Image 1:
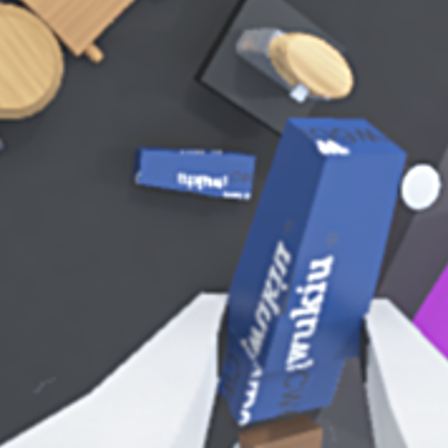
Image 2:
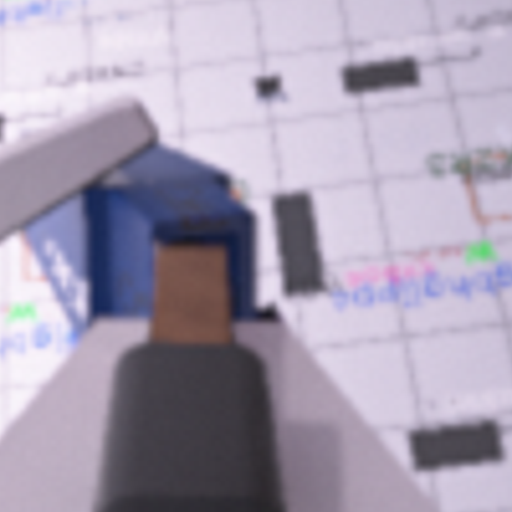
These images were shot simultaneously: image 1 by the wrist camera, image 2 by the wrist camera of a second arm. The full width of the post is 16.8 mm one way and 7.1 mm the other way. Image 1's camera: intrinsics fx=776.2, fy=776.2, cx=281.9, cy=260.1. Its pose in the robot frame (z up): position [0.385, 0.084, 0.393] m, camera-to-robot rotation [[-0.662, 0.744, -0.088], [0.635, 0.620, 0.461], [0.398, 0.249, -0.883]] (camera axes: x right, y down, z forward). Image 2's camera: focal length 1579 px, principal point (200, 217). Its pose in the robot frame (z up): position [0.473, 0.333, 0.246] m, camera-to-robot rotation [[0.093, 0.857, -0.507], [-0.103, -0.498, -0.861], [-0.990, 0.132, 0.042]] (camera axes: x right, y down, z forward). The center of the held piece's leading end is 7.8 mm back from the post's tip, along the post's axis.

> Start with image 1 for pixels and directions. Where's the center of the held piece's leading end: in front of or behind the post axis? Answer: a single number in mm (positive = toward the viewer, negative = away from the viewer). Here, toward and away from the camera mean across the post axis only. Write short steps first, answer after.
Image 1: leading end at (272, 394), post at (280, 430)
Image 2: leading end at (206, 311), post at (191, 324)
Let g be the gap along the axis, d the offset away from image 1's camera, and s the offset to the right in image 1
s ≈ -1.9 mm
In image 1 it looks 7.3 mm out along the axis: 0.88 g + 0.47 d = 7.3
In image 2 it looks 1.7 mm across the axis (right is positive): 0.85 d - 0.53 s = 1.7
Solving: g = 7.9 mm, d = 0.8 mm
=> -0.8

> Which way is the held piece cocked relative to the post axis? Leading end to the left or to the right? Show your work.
Leading end at (272, 394)
50 mm back along its center line: (332, 185)
If it were straight, that would be at (278, 158)
The difference has a component of 53.1 px to the right
At about 5.38 px/mm, that's 53.1 / 5.38 = 9.9 mm
Its rear end leans asin(9.9 / 50) = 11° that way, so its leading end points to the left
=> left

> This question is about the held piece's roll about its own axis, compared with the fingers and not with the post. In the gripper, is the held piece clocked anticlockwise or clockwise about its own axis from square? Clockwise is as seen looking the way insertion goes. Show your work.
Across its leading end, its midline runs from (225, 403) to (317, 385)
Square in the fingers, that would run from (220, 384) to (324, 404)
So it's rolled about 30° anticlockwise
=> anticlockwise

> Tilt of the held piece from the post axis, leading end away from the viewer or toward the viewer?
away
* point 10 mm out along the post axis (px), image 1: (281, 386)
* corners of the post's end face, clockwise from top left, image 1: (238, 432), (304, 414), (322, 427), (254, 447)
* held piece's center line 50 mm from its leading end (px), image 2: (86, 197)
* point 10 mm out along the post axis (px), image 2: (191, 295)
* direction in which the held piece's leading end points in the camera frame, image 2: [0.33, 0.27, -0.90]
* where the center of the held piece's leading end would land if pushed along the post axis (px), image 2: (206, 334)
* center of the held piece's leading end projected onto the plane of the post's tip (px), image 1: (272, 428)
